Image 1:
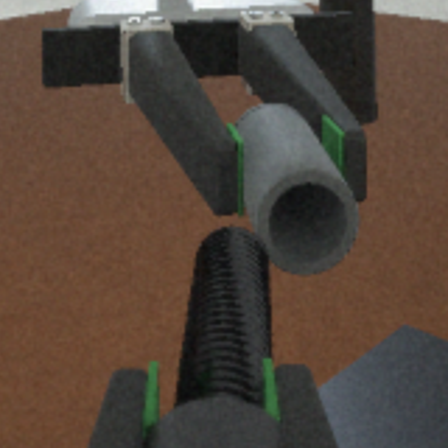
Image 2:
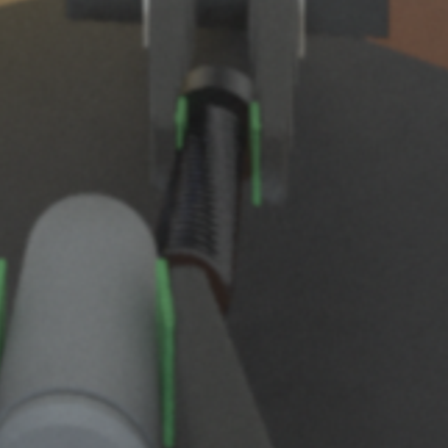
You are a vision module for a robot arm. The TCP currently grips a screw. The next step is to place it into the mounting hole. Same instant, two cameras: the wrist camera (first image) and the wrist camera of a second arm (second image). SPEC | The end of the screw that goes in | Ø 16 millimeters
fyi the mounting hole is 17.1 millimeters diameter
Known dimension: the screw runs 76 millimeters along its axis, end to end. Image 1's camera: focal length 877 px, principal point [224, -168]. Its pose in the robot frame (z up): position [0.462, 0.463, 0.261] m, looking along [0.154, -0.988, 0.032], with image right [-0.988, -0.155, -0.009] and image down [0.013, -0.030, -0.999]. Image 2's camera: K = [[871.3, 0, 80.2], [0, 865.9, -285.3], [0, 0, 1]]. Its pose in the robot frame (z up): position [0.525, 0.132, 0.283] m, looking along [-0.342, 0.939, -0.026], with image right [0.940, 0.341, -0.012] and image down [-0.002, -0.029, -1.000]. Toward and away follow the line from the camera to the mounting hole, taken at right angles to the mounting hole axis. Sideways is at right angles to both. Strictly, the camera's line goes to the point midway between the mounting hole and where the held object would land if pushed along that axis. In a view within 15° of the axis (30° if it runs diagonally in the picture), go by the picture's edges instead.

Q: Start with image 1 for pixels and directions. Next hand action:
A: Swing the screw's rear end 9 degrees to the right, pivoting on its tip. Shift the screw 18 mm to the right and 1 mm toward the viewer. Then push it straight in.
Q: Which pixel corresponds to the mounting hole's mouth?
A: [307, 222]
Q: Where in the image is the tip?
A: [232, 261]
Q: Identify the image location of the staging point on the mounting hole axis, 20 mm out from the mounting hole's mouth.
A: [330, 268]
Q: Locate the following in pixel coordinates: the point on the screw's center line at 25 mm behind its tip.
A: [228, 331]
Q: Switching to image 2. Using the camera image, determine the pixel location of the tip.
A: [186, 294]
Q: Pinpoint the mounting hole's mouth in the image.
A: [91, 257]
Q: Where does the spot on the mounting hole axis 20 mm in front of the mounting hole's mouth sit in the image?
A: [98, 195]
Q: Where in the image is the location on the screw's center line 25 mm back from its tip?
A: [199, 217]
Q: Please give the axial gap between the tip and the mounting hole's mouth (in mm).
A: 1
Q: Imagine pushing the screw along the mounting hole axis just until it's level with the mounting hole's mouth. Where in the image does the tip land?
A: [186, 298]
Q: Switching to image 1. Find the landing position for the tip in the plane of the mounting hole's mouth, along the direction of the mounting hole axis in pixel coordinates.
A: [231, 258]
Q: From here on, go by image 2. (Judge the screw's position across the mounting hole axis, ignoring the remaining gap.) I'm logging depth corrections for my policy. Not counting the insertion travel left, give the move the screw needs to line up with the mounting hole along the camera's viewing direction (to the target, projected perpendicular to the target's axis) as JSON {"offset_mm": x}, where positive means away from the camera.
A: {"offset_mm": -6}
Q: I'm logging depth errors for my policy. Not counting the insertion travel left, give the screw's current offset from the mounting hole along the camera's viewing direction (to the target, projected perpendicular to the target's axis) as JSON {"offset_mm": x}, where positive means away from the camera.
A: {"offset_mm": 6}
